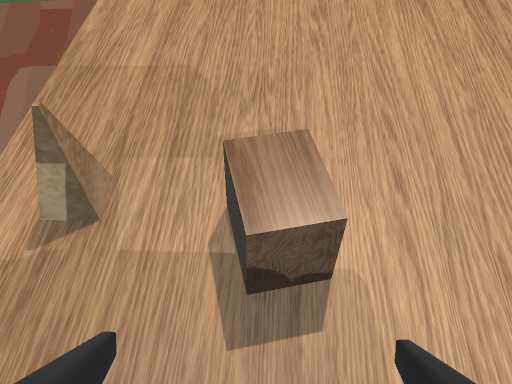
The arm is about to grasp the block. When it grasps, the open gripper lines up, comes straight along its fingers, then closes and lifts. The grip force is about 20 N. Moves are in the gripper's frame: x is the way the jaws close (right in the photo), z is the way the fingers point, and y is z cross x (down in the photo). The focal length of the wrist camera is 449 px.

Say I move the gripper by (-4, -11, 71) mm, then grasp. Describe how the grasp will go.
It's held firmly, and lifts cleanly.

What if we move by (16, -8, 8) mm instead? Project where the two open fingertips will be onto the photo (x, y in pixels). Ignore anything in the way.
(174, 309) and (440, 316)

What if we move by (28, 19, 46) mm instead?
(220, 333) and (426, 339)

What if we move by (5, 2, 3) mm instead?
(135, 345) and (408, 353)
